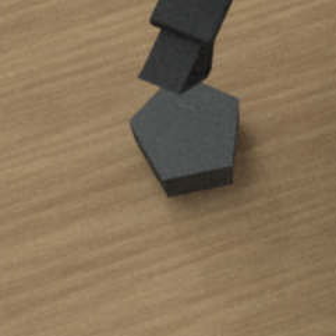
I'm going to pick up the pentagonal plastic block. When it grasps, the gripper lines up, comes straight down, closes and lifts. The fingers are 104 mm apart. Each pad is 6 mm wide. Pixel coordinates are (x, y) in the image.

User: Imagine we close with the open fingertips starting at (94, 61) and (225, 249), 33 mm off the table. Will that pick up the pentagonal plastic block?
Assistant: Yes.
